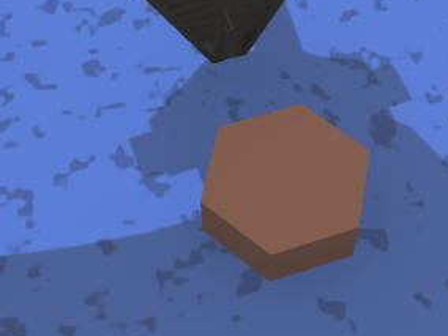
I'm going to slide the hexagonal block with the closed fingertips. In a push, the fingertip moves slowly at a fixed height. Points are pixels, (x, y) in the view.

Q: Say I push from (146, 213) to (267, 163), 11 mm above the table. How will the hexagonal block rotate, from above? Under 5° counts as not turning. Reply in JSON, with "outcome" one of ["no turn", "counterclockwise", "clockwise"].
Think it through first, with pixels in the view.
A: In the view, it goes mostly right.
The center of mass is at (285, 190). Projected to the push's height, it's at (285, 185).
The push's line passes above the center of mass.
Pushing right, above the center of mass, turns it clockwise.
Answer: {"outcome": "clockwise"}
